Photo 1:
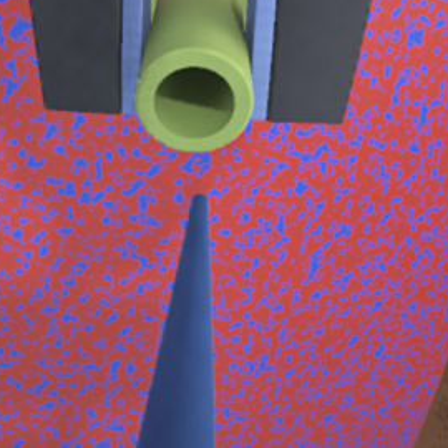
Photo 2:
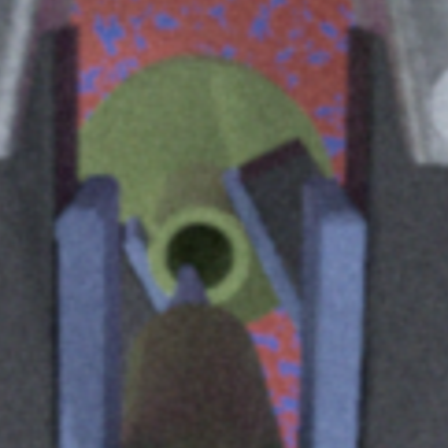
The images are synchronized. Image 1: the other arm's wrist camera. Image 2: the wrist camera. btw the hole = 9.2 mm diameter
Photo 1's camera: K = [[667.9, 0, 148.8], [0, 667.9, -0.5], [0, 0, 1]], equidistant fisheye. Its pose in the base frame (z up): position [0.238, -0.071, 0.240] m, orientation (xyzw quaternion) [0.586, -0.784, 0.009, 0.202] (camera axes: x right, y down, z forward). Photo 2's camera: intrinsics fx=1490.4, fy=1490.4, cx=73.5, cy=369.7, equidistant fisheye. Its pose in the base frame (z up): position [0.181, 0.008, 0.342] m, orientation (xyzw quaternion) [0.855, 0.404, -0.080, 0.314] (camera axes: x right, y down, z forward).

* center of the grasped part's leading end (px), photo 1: (200, 200)
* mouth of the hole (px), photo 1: (194, 103)
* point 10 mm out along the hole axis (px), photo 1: (191, 150)
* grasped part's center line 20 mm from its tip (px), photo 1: (184, 369)
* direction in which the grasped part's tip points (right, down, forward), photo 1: [0.11, -0.33, 0.94]
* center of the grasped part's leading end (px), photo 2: (186, 272)
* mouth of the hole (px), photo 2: (199, 256)
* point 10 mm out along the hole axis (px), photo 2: (199, 270)
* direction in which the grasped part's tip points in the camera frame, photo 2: [0.06, -0.22, 0.97]
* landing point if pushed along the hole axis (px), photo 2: (187, 249)
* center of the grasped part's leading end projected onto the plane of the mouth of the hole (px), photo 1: (202, 115)

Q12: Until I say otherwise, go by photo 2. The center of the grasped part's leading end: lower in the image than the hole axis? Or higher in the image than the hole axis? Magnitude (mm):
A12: higher, 0.9 mm

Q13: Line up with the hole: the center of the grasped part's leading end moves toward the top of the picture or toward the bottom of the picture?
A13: down

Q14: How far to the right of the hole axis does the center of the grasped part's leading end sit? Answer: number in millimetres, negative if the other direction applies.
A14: -1.6

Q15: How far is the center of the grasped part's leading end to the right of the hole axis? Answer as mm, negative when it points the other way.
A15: -1.6

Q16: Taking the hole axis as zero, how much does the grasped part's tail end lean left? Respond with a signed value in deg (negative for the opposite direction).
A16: -1

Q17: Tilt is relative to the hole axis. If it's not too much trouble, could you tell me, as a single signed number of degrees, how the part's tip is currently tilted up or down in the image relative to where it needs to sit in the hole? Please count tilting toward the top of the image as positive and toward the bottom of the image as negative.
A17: -2°

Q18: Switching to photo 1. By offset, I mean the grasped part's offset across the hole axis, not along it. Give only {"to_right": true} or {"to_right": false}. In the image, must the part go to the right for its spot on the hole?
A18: {"to_right": false}

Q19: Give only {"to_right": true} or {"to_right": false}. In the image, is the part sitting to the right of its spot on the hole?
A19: {"to_right": true}
